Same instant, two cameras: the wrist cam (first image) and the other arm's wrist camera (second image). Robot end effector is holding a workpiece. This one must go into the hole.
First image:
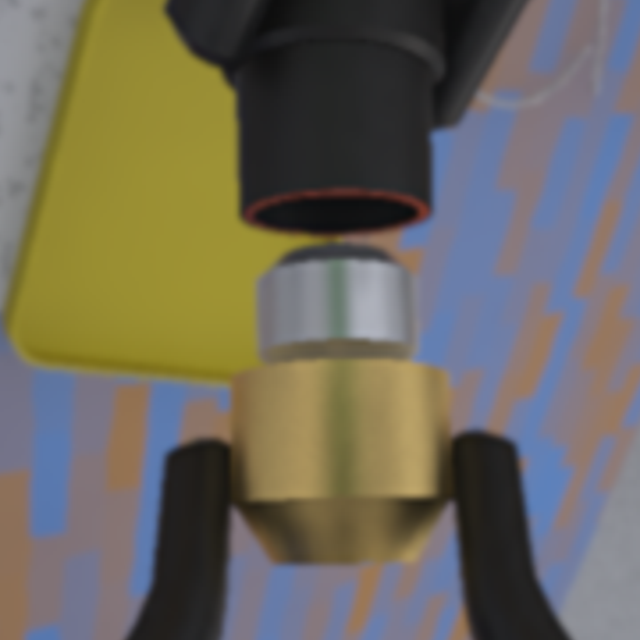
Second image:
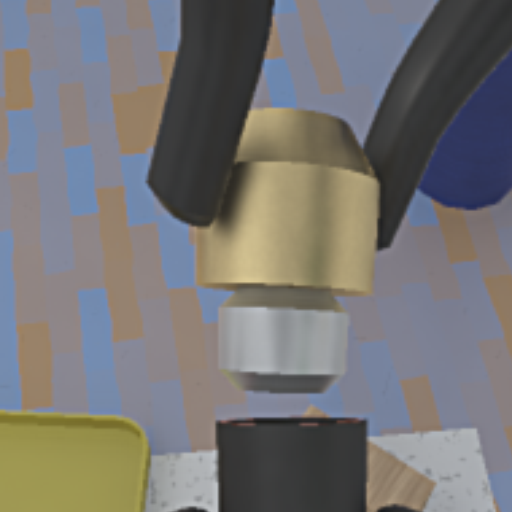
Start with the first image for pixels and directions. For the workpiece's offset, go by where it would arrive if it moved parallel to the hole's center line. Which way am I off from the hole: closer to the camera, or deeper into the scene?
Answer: Deeper into the scene.

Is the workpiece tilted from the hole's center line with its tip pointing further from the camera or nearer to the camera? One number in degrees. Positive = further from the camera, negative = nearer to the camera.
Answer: +5

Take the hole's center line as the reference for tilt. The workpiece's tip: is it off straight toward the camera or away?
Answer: Away, by 5°.
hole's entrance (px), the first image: (336, 215)
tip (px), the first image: (335, 259)
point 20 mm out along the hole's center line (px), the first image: (341, 392)
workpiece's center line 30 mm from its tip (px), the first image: (343, 518)
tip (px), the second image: (281, 389)
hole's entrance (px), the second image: (291, 420)
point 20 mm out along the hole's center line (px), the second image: (289, 277)
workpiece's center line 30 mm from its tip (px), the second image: (289, 167)
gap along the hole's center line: 4.4 mm
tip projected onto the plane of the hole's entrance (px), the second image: (281, 420)
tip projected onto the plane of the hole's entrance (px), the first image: (334, 221)

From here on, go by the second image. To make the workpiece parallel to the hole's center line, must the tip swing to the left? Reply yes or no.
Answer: no

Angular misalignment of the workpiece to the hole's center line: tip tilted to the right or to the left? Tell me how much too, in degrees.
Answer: left, 3°
